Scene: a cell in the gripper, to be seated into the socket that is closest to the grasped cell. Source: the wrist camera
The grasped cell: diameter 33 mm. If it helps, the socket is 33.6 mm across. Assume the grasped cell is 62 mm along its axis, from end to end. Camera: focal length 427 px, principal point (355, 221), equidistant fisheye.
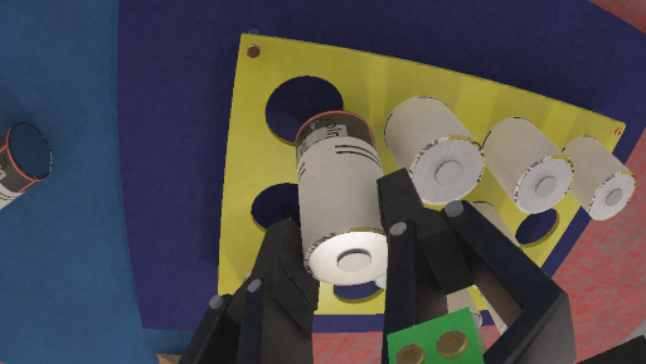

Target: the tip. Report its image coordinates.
(334, 141)
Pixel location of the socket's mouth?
(305, 113)
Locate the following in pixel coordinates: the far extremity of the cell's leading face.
(342, 168)
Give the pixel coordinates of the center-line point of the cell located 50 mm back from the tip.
(349, 233)
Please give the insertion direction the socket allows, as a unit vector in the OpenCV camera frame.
[-0.21, -0.64, 0.74]
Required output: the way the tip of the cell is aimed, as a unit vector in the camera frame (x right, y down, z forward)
[-0.14, -0.77, 0.63]
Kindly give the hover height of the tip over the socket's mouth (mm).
5 mm
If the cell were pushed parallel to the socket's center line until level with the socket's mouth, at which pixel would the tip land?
(332, 135)
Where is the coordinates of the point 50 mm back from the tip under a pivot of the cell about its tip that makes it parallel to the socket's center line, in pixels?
(359, 215)
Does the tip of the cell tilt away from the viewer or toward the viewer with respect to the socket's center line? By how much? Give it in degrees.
Toward, 9°
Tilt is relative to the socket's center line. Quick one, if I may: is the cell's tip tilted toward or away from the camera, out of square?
Toward
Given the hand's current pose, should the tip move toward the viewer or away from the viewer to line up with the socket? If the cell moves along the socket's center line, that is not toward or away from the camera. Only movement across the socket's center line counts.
Toward
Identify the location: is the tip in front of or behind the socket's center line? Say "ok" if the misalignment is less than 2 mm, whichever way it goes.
Behind
